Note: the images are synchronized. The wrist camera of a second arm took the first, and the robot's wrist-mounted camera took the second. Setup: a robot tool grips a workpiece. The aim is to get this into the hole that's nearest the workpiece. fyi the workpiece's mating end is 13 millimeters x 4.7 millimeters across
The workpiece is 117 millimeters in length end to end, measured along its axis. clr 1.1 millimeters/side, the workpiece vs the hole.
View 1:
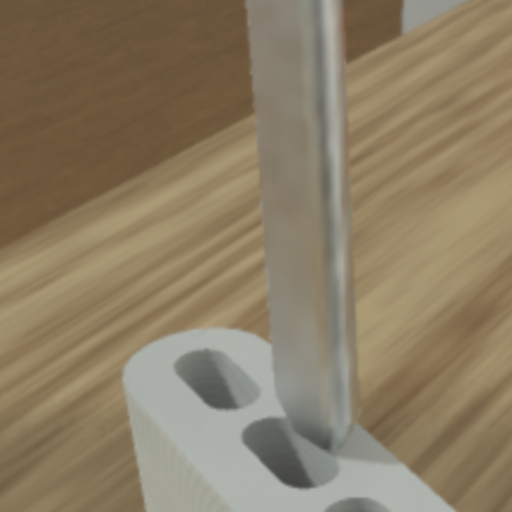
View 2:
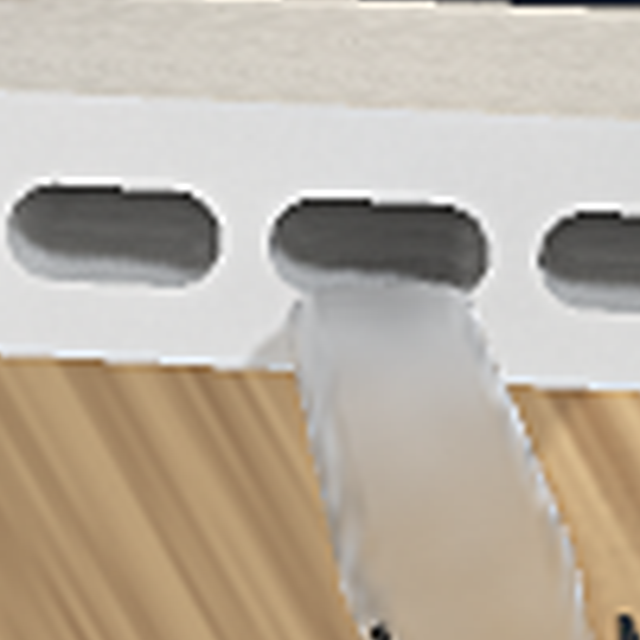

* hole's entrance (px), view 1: (289, 451)
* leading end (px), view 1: (318, 436)
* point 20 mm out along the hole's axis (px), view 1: (273, 290)
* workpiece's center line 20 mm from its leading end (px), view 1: (308, 264)
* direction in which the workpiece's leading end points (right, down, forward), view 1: [0.07, 0.88, 0.48]
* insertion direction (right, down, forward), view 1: [0.09, 0.80, 0.59]
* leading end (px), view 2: (374, 303)
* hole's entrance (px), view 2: (378, 249)
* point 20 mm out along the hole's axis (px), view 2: (376, 318)
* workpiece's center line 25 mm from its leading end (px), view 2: (414, 433)
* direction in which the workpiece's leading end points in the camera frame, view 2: [0.04, -0.18, 0.98]
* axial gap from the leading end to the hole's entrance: 0.6 mm
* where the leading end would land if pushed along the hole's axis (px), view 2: (374, 301)
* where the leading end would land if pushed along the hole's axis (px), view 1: (318, 441)
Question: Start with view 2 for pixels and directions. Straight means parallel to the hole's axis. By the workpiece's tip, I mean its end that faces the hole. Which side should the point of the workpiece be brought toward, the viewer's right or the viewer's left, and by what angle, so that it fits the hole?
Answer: The viewer's right, 6°
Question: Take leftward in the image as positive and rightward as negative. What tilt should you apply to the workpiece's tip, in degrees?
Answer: -6°
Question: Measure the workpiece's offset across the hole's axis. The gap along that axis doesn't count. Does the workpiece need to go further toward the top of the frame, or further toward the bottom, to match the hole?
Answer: Further toward the top
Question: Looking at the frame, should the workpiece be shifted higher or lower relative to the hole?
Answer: Higher
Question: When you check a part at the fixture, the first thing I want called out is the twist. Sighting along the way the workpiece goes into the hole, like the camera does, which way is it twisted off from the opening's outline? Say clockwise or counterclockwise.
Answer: counterclockwise
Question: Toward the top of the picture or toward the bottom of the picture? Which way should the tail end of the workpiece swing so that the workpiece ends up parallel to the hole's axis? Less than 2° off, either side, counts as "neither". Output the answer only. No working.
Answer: up
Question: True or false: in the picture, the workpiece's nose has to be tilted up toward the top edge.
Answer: False
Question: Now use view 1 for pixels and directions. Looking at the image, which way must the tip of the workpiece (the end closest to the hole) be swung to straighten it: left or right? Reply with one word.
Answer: right
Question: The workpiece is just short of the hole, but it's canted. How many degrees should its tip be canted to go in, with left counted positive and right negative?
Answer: -2°
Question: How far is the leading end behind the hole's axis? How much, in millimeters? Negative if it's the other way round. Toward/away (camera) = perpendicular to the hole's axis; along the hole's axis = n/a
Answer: 1.5
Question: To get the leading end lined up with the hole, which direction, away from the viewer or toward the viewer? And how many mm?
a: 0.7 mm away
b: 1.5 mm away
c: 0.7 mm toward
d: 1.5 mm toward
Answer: d
